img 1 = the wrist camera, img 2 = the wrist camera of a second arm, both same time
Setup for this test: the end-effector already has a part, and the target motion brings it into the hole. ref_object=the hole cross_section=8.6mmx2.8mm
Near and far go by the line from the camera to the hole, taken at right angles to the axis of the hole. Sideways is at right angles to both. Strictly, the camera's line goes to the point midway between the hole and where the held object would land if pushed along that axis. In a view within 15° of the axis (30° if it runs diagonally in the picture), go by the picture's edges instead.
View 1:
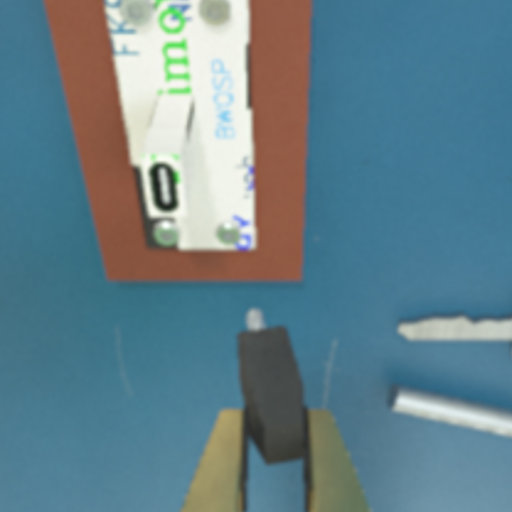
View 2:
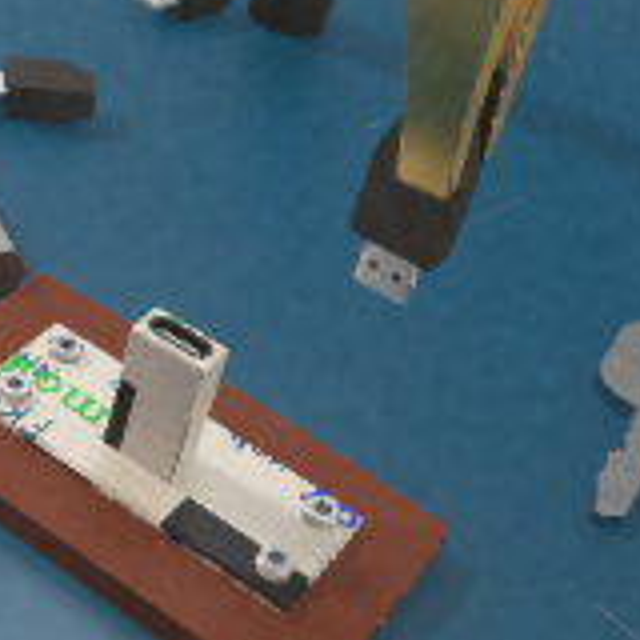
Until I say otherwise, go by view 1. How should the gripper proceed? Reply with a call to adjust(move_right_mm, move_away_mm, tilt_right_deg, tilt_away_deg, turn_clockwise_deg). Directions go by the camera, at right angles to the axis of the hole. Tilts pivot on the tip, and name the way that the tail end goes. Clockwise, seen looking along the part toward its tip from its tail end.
adjust(-18.2, -17.6, -11, 3, 0)
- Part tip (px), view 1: [254, 325]
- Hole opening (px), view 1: [163, 188]
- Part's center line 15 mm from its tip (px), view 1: [270, 390]
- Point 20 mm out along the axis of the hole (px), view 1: [146, 264]
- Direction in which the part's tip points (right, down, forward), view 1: [-0.19, -0.64, 0.74]
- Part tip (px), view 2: [379, 290]
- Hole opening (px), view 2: [181, 337]
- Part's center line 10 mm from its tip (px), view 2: [405, 224]
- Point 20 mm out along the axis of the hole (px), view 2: [213, 218]
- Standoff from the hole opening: 13 mm
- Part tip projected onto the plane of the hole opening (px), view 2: [353, 360]
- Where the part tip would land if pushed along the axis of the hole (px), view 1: [256, 278]

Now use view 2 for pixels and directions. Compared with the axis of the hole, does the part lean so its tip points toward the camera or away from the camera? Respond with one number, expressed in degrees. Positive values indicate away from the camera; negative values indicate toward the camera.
-11

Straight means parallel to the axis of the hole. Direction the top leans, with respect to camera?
Away from the camera.
